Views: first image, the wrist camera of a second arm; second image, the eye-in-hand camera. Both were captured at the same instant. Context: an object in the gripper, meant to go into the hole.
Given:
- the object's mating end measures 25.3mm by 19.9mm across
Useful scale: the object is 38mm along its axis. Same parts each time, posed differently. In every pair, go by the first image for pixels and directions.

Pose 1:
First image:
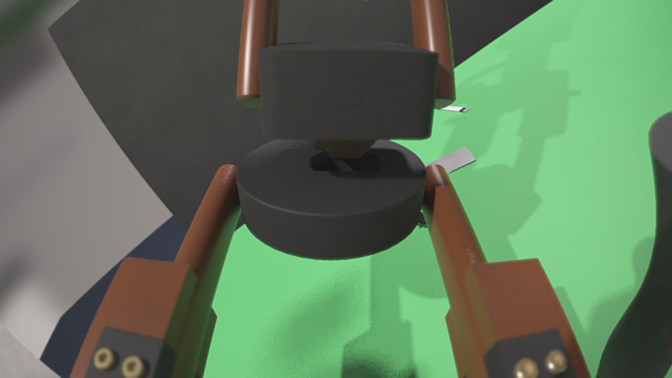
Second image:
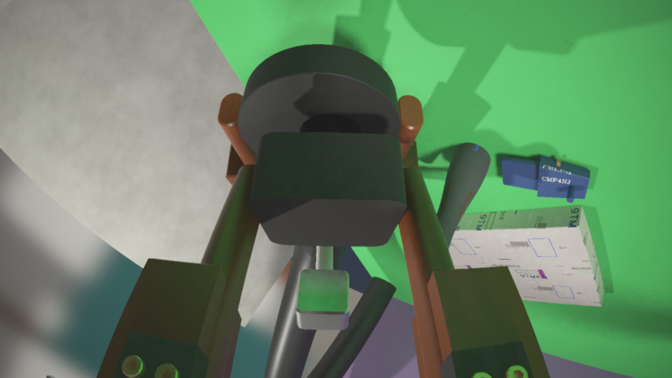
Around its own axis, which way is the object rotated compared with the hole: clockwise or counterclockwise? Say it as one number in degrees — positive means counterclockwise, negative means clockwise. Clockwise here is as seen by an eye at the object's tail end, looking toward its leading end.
0.0

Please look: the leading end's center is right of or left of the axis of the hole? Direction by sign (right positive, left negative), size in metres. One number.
0.0000

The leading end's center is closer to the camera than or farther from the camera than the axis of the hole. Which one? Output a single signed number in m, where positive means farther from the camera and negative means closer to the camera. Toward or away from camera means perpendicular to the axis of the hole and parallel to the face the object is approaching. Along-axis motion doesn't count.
0.0000

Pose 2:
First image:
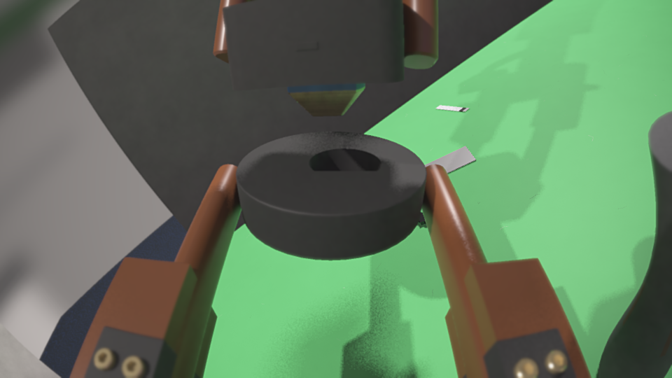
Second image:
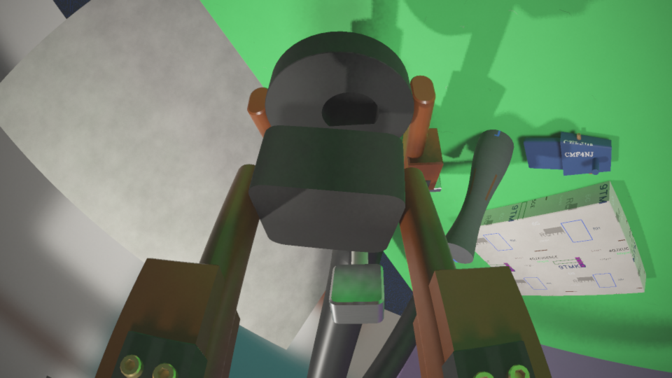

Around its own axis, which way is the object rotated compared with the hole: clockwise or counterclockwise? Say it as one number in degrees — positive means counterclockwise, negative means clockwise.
-7.7

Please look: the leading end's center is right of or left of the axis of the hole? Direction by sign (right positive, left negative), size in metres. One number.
-0.0059

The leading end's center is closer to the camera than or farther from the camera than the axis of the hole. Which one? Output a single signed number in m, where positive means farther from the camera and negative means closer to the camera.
0.0014

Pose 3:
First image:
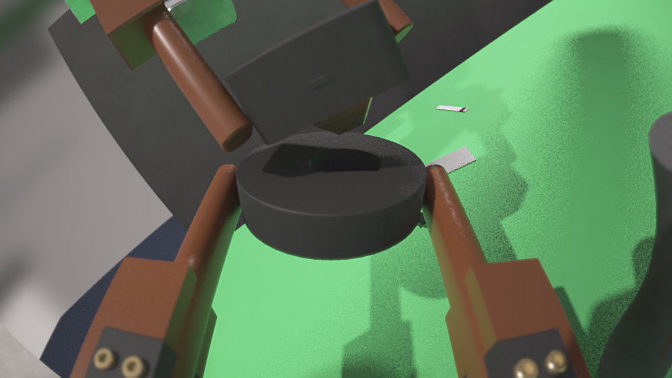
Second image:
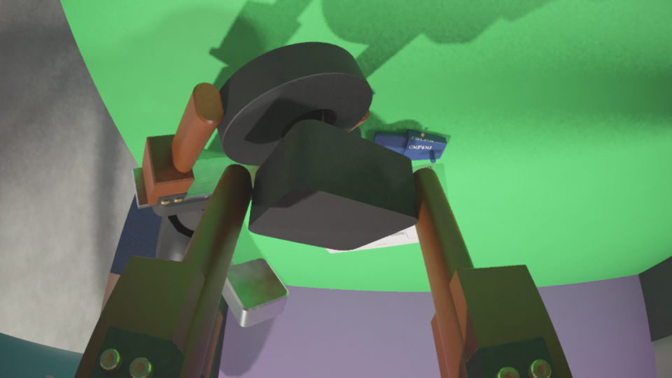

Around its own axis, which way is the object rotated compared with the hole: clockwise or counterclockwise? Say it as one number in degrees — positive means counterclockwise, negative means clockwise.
1.6

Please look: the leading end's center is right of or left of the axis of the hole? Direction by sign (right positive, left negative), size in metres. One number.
0.0017

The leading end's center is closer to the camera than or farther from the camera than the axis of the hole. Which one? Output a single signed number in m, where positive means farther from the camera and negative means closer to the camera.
0.0068

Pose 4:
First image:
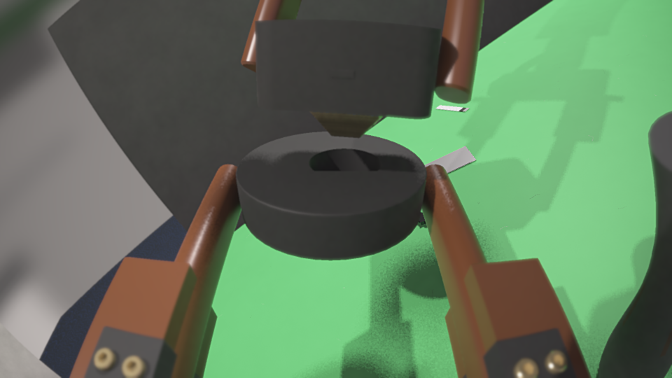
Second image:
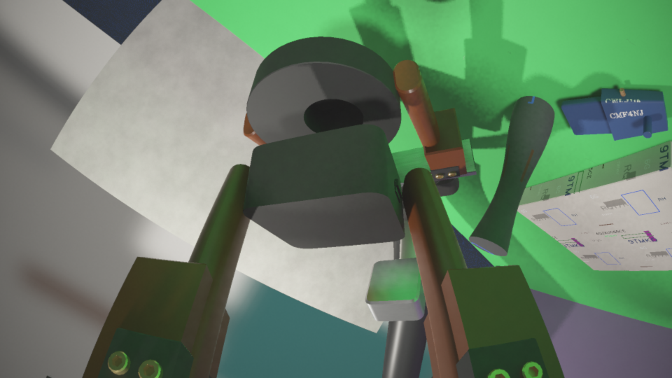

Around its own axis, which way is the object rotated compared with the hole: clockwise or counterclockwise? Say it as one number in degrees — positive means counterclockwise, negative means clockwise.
-6.5

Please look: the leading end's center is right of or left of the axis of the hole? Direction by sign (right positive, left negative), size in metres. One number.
0.0001

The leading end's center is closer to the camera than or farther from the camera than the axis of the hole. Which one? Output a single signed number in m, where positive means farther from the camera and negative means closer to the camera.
-0.0001

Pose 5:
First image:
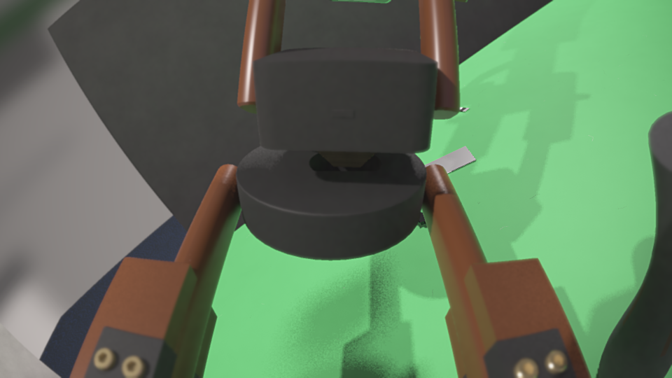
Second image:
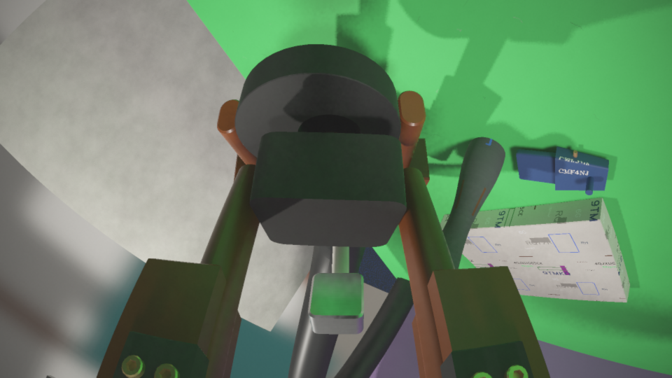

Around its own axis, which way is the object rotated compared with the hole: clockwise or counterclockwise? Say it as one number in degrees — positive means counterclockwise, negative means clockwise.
-5.2

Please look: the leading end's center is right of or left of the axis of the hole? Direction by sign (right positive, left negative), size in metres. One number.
0.0007

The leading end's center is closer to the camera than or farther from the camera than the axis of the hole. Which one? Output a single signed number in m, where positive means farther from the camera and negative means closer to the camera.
-0.0022

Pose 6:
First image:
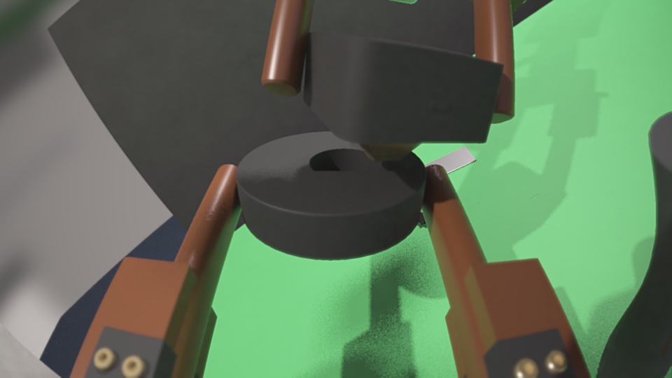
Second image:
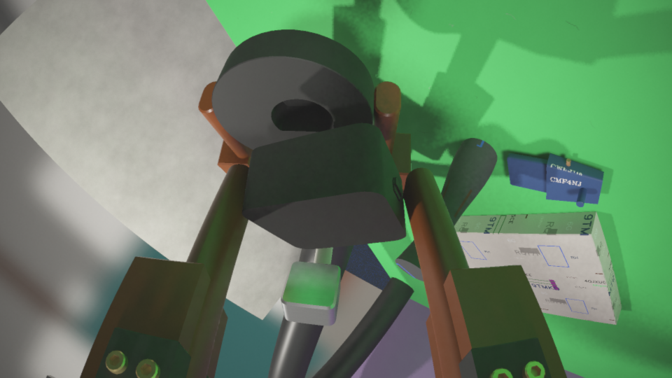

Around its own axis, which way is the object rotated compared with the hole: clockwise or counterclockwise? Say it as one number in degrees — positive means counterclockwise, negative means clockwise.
17.8

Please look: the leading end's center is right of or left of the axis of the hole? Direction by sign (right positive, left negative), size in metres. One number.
0.0130

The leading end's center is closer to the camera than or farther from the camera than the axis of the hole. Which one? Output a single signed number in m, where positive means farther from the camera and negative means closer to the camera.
-0.0047
